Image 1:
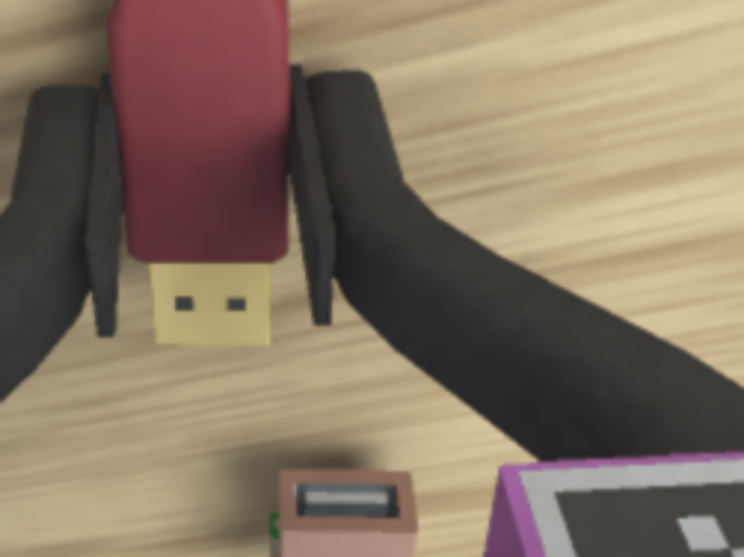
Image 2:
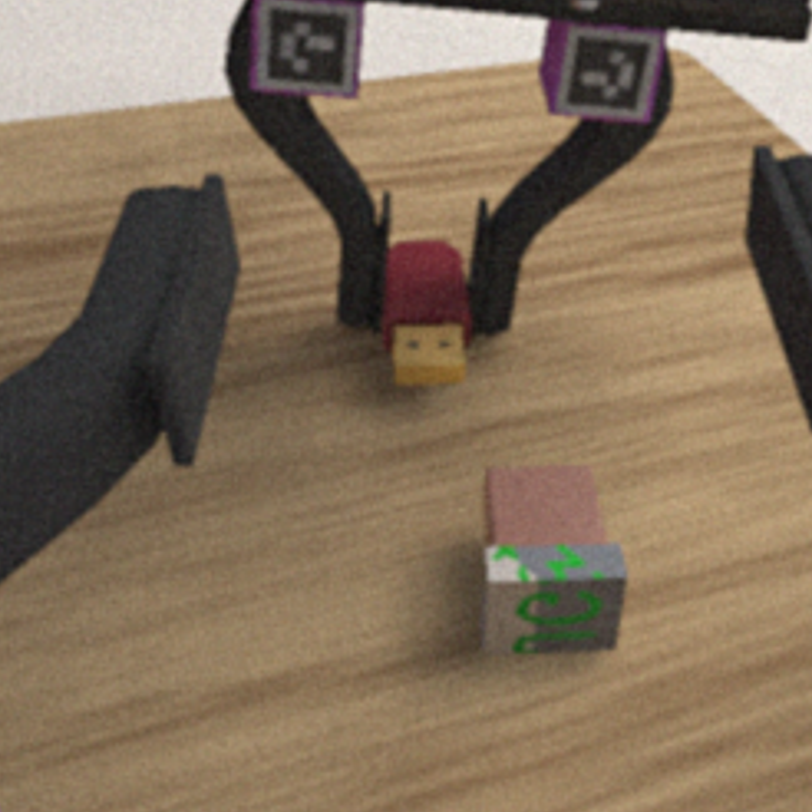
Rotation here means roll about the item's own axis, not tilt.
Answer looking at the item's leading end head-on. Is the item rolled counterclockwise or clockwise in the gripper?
Counterclockwise
